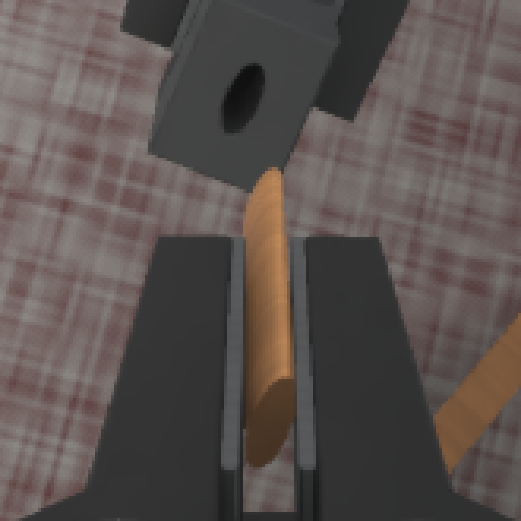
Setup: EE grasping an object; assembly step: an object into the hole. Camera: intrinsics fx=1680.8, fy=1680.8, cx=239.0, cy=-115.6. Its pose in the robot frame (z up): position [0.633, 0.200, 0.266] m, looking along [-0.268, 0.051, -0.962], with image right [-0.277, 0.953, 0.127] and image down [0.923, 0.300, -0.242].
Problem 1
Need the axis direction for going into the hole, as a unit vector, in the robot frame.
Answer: [-0.44, 0.00, -0.90]
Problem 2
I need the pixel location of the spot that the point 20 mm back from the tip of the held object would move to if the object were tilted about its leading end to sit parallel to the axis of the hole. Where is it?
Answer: (265, 303)
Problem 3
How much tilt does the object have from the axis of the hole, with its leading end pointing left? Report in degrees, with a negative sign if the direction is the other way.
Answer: 0
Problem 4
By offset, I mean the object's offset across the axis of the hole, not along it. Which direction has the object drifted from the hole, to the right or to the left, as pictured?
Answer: It has drifted to the right.
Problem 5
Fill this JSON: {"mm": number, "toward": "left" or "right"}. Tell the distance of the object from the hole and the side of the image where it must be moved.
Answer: {"mm": 2, "toward": "left"}
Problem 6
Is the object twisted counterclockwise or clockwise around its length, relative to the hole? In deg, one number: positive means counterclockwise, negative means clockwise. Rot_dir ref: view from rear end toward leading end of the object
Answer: 4
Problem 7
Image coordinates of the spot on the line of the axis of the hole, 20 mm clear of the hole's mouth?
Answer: (241, 167)
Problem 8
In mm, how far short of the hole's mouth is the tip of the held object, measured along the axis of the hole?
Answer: 27 mm
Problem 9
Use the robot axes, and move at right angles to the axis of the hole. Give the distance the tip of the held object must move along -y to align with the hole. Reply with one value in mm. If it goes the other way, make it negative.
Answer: 2
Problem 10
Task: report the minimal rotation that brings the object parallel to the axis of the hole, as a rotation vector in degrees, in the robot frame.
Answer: [1, -2, 0]
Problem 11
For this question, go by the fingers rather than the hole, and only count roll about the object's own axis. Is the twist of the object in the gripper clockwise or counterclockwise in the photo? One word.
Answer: clockwise
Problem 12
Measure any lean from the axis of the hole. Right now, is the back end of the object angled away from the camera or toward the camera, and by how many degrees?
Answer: Away from the camera, 2 degrees
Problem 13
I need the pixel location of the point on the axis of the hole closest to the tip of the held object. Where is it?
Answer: (241, 197)
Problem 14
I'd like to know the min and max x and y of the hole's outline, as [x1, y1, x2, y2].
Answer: [221, 64, 264, 134]
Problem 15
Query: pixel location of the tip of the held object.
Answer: (263, 205)
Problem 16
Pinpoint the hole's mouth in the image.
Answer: (243, 99)
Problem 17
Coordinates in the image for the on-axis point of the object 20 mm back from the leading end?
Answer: (267, 313)
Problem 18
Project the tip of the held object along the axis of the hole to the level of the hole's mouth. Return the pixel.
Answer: (261, 106)
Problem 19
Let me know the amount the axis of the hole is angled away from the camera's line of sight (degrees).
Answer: 18°
